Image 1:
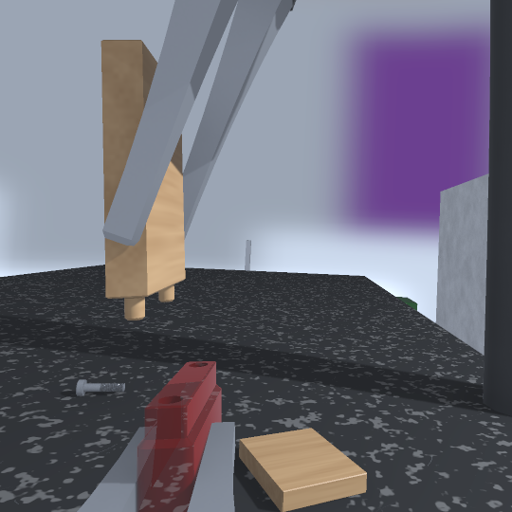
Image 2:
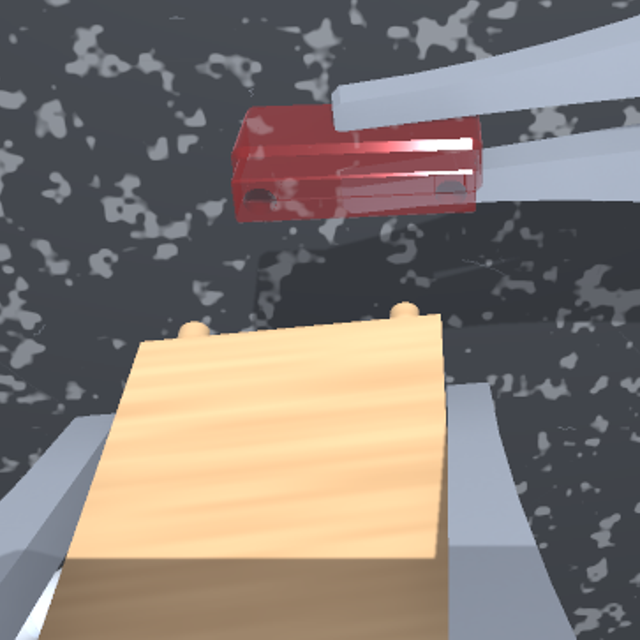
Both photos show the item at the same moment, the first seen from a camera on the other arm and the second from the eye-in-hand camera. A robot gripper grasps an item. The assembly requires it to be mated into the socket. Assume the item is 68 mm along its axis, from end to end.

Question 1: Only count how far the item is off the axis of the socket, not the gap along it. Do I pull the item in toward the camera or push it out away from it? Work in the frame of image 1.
Pull it in toward the camera, 11 mm.
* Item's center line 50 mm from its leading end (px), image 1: [148, 132]
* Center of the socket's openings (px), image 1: [186, 380]
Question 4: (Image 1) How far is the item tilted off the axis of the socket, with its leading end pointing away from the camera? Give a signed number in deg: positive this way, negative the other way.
1
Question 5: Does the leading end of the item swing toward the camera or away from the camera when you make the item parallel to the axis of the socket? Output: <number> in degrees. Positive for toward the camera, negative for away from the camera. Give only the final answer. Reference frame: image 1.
1
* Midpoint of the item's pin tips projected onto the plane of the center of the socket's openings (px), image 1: [152, 373]
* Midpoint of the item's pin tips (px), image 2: [301, 320]
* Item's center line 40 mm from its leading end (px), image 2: [268, 559]
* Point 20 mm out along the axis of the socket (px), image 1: [185, 303]
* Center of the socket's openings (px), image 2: [356, 197]
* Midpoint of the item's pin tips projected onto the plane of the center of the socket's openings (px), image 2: [314, 249]
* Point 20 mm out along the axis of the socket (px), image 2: [347, 274]
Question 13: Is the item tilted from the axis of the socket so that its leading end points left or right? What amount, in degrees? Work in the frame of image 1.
Right, 1°
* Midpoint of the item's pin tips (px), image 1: [152, 309]
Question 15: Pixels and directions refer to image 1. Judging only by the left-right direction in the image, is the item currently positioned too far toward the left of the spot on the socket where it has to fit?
Yes
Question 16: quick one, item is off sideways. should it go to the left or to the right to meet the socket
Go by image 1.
to the right
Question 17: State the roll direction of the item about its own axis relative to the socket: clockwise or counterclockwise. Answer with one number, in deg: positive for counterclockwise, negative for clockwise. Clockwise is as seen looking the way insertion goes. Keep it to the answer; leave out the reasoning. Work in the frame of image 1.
1
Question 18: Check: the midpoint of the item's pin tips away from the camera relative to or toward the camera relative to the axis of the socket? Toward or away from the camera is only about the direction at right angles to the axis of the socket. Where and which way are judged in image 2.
Away
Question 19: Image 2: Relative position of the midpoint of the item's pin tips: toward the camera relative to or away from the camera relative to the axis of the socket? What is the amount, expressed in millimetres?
Away, 12 mm
